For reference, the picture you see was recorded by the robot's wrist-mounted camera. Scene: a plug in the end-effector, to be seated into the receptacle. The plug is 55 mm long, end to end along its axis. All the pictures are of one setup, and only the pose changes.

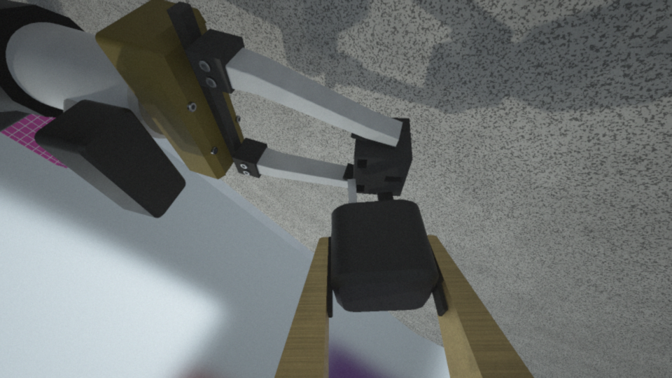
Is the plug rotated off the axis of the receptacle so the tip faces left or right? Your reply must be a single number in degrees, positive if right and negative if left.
-8
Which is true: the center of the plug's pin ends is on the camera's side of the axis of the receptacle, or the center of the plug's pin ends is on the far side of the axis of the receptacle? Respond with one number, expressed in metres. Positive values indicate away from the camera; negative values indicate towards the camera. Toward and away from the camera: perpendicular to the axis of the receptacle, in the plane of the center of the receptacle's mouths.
+0.0075
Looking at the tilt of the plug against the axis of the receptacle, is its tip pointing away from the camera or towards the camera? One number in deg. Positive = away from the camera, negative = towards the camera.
+9
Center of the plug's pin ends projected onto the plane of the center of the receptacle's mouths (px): (370, 186)
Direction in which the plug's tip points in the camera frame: [0.00, -0.74, 0.68]
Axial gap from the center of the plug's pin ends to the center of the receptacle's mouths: 0.0058 m

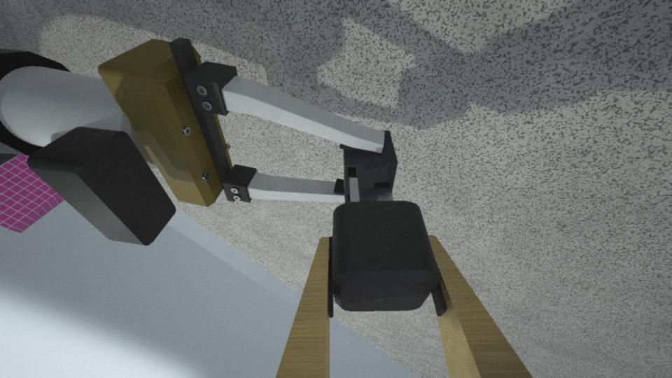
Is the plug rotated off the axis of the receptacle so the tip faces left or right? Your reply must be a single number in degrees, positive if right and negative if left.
0
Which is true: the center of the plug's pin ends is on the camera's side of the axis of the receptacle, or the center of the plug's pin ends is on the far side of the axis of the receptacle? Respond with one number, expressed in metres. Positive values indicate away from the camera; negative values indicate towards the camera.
0.0000
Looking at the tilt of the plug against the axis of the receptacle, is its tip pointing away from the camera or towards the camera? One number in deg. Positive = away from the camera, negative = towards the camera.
0
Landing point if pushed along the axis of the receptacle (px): (369, 185)
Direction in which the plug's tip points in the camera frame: [0.00, -0.74, 0.68]
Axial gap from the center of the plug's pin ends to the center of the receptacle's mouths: 0.0070 m

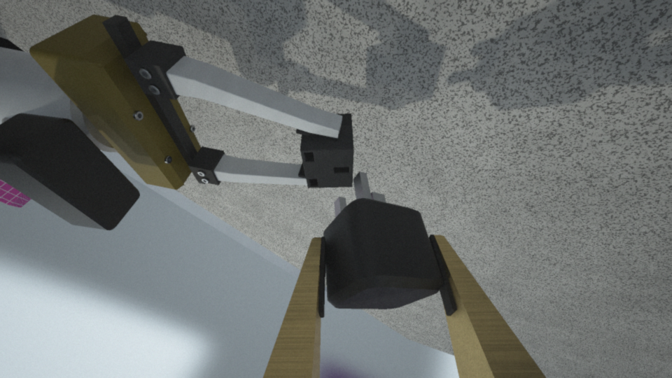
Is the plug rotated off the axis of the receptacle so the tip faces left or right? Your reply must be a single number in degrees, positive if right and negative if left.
-4
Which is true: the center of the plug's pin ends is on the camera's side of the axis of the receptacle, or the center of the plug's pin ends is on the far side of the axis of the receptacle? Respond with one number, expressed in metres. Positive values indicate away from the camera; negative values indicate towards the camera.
+0.0027
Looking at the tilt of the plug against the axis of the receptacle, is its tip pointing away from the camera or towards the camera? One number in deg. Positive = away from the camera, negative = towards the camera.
0
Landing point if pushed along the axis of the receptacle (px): (362, 172)
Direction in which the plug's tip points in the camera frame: [-0.08, -0.80, 0.60]
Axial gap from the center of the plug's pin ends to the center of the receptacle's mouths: 0.0138 m
